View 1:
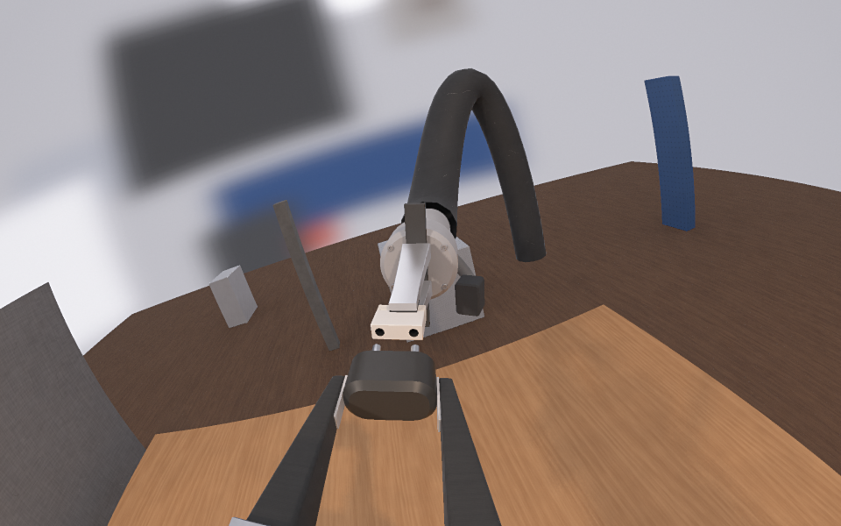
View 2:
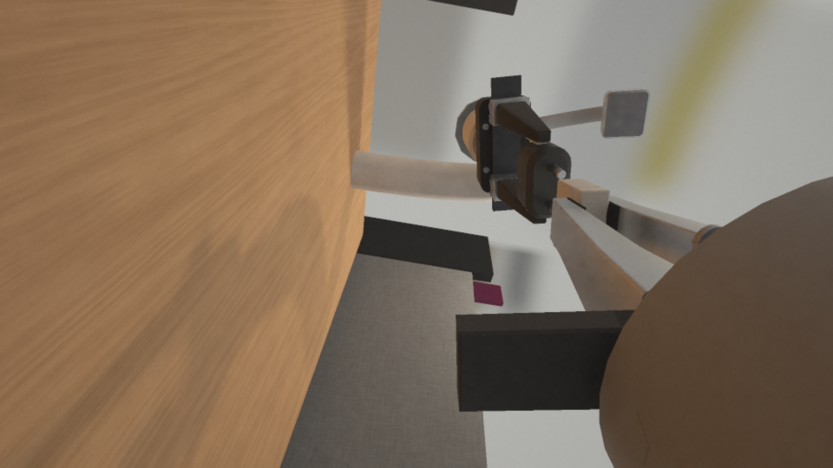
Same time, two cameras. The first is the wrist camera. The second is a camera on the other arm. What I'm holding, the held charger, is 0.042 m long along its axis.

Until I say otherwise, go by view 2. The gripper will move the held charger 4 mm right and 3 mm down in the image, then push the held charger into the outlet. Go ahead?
No. That move goes the wrong way. Swing the held charger's rear end 5° down in the image, pivoting on its tip. Twist it 2° counterclockwise, as seen from its rear end. Move the held charger 4 mm left and 3 mm down in the image. Then slide it straight in.
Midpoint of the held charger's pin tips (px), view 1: [396, 347]
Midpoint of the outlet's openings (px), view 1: [396, 332]
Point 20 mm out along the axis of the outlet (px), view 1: [390, 353]
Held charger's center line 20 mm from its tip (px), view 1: [393, 372]
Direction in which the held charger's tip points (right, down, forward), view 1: [0.00, -0.34, 0.94]
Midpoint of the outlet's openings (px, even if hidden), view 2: [567, 213]
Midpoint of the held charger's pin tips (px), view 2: [560, 194]
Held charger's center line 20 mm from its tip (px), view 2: [547, 183]
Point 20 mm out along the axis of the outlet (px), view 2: [551, 201]
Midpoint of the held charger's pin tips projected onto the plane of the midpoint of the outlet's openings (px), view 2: [577, 205]
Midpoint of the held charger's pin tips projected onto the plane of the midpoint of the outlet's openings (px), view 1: [401, 326]

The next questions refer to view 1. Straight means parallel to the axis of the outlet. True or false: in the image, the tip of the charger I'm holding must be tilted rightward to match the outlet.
True

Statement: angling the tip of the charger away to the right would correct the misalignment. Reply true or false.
true
